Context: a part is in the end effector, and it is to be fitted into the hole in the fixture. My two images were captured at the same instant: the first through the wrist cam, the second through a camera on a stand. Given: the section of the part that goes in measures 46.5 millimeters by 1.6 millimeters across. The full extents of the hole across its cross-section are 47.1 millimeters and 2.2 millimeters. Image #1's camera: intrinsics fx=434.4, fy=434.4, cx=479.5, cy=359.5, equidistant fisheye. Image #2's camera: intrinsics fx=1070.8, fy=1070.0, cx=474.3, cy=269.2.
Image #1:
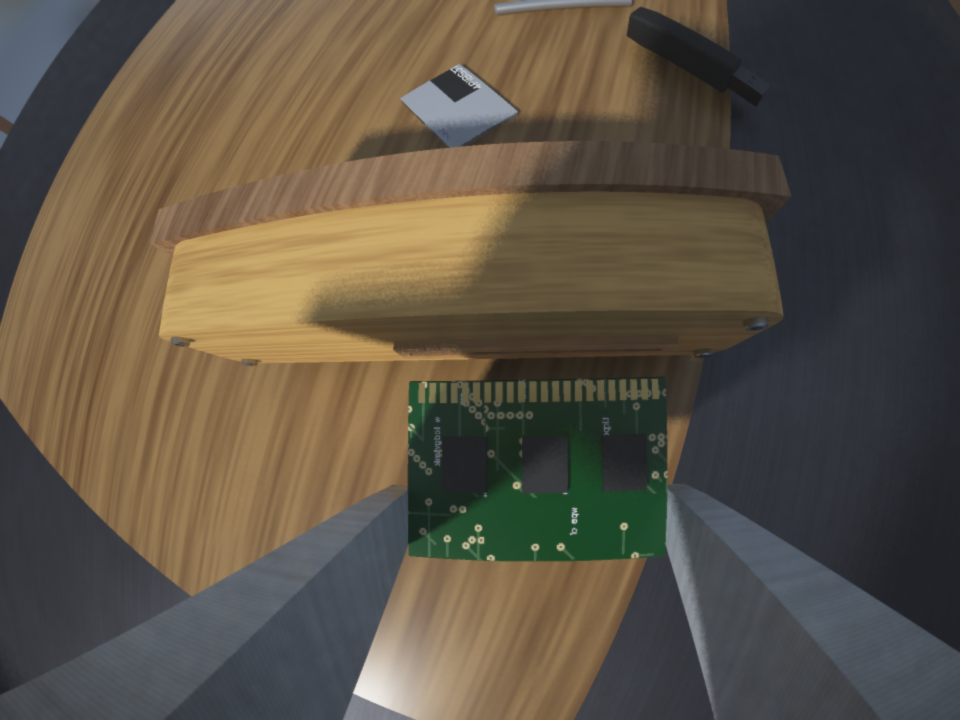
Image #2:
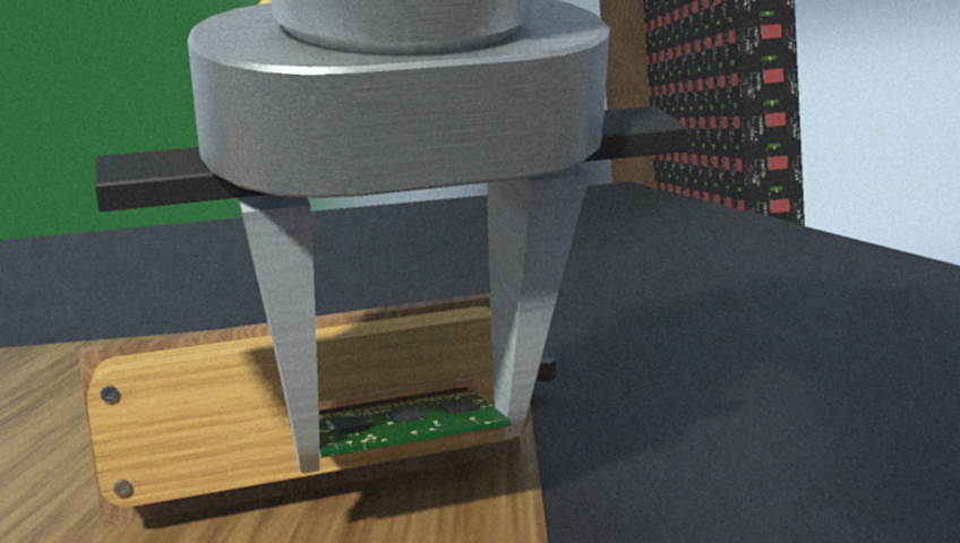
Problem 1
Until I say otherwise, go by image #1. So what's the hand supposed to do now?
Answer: It's lined up and straight, so guide it straight in.
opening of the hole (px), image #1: (536, 352)
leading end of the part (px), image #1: (537, 379)
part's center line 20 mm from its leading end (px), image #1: (537, 492)
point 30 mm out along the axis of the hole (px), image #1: (537, 519)
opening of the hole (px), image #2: (385, 403)
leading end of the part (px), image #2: (389, 406)
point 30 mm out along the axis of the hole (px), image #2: (410, 430)
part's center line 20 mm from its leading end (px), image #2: (406, 425)
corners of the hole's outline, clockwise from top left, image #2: (298, 413), (468, 385), (468, 393), (299, 421)
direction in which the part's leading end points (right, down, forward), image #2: [-0.29, -0.11, 0.95]
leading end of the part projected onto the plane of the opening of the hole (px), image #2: (385, 402)
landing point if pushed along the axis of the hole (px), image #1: (536, 351)
